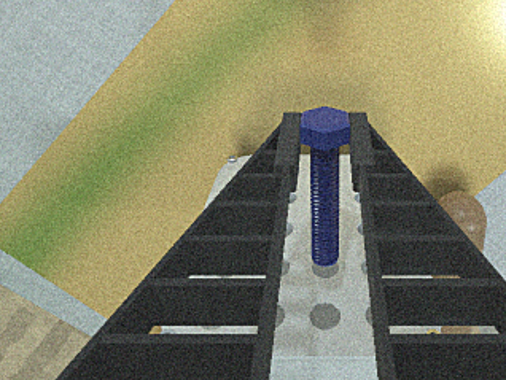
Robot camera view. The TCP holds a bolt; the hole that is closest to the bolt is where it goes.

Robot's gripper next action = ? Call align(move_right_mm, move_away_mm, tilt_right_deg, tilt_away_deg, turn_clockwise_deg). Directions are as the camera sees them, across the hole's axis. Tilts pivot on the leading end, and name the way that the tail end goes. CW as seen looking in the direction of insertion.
align(0.0, 0.1, 0, 0, 0)
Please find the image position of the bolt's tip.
(325, 256)
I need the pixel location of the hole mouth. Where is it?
(325, 314)
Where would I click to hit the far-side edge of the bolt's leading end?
(325, 246)
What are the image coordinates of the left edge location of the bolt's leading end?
(311, 256)
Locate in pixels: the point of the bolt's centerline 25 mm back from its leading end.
(325, 196)
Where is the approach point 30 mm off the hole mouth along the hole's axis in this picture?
(325, 246)
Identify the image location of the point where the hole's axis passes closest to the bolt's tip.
(325, 256)
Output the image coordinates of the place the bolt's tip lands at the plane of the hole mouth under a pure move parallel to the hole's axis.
(325, 314)
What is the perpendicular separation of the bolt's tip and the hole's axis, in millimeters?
0 mm
